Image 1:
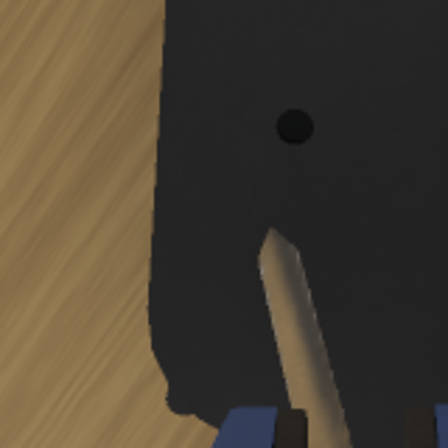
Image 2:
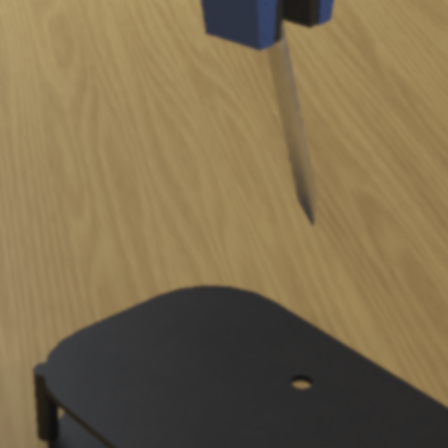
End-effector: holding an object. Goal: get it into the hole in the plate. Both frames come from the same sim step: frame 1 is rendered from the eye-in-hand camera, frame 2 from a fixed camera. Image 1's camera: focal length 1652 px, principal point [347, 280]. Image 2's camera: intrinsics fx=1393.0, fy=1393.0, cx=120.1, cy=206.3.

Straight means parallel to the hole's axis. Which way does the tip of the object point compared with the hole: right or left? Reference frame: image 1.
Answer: Left
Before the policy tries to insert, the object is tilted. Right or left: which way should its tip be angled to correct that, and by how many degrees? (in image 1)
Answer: Right, 11 degrees
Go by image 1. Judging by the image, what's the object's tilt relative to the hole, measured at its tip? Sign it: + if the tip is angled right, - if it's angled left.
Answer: -11°
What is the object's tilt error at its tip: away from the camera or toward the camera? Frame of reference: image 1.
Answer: The tip is off by 6° toward the camera.
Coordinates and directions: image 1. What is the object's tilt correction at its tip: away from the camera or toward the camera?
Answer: The tip needs 6° away from the camera.
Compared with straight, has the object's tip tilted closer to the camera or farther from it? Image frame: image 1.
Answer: Closer to the camera.
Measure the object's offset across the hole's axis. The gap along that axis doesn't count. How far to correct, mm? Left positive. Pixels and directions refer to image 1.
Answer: -0.9 mm
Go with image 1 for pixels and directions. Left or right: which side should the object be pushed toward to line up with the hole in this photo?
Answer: right
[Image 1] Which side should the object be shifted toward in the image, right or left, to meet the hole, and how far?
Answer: Right, 0.9 mm
